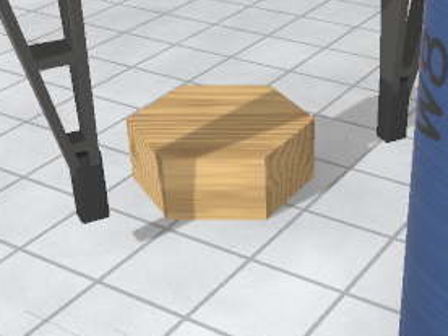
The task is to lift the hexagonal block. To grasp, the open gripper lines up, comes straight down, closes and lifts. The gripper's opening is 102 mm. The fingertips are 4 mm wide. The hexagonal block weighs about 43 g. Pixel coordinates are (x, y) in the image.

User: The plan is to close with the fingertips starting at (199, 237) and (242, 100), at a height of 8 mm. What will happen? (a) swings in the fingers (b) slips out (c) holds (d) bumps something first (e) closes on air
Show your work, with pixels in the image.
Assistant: Way in: clear.
The fingers overlap it by 17 mm from their tips.
Width at the pads: 58 mm
Once gripped, the pads press on it about 5° from head-on.
Weight: about 43 g
Center of mass: (221, 148), 0 mm horizontally from the middle of where it's gripped
The pads can hold that.
Answer: c
